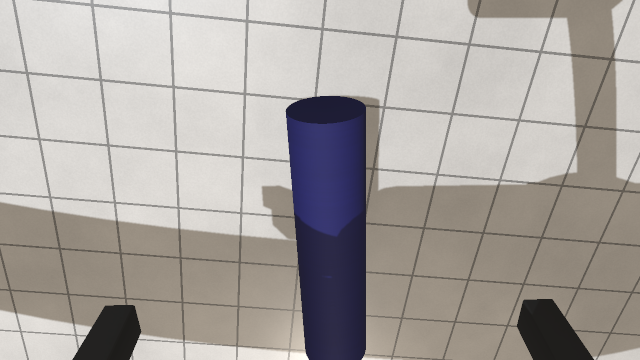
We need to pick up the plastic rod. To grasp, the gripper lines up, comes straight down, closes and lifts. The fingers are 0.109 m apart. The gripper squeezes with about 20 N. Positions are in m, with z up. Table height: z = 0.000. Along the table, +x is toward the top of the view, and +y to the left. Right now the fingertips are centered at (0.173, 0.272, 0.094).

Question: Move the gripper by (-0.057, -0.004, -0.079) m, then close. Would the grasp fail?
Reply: No.

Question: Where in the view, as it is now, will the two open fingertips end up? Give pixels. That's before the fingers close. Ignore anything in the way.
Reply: (219, 288) and (444, 284)

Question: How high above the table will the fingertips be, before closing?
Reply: 0.015 m

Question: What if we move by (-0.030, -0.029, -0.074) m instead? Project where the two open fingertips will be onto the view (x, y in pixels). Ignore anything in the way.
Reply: (267, 249) and (509, 246)

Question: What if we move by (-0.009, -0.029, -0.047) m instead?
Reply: (259, 247) and (545, 243)

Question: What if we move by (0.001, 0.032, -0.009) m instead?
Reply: (38, 296) and (402, 290)
